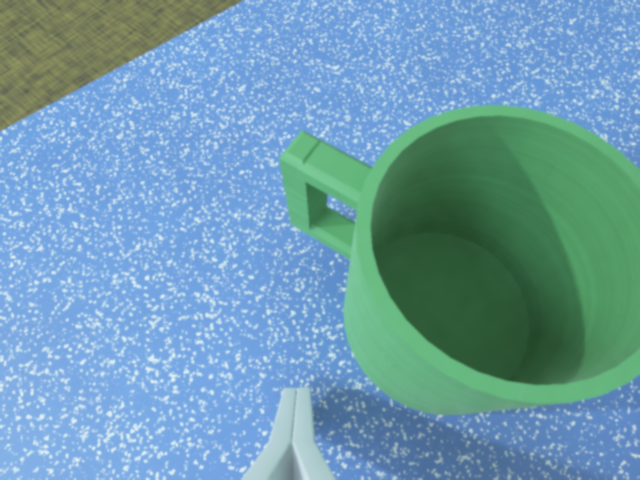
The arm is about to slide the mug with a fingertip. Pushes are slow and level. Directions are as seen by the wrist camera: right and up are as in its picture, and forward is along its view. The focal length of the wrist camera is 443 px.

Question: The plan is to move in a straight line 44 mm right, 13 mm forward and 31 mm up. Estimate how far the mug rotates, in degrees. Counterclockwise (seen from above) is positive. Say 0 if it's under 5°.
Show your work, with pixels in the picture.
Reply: The push goes from (297, 407) to (415, 313).
In the picture, it goes mostly right.
The center of mass is at (444, 280). Projected to the push's height, it's at (427, 301).
The push's line passes through the center of mass.
Pushing right, through the center of mass, slides it with almost no turn.
Answer: 0

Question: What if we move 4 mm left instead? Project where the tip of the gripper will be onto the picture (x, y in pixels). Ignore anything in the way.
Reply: (285, 407)

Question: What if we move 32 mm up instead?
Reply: (297, 317)

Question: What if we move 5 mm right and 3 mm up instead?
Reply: (311, 398)
